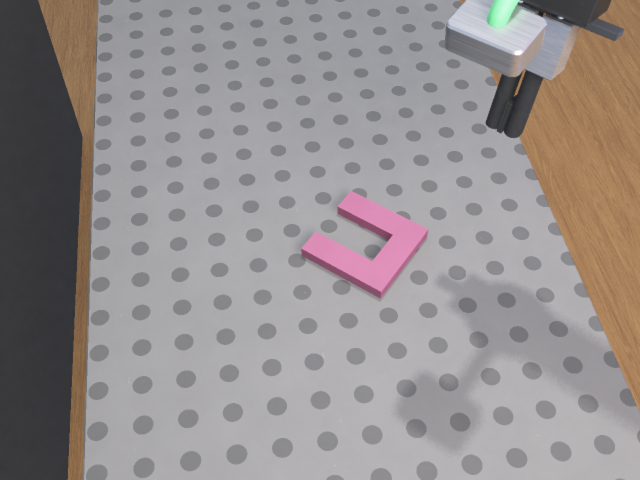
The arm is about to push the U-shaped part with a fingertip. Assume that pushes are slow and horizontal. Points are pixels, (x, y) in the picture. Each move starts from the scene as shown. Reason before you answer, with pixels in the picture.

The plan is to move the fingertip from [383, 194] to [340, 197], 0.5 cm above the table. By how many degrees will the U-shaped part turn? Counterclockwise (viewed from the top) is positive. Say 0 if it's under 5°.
Center of mass: [370, 245]
Looking along the push, its line passes 7.0 cm right of the center of mass.
Pushing on the right turns it counterclockwise.
Answer: 16

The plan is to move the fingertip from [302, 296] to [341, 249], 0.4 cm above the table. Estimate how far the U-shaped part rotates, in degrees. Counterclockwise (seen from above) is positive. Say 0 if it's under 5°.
Center of mass: [370, 245]
Looking along the push, its line passes 2.3 cm left of the center of mass.
Pushing on the left turns it clockwise.
Answer: -14
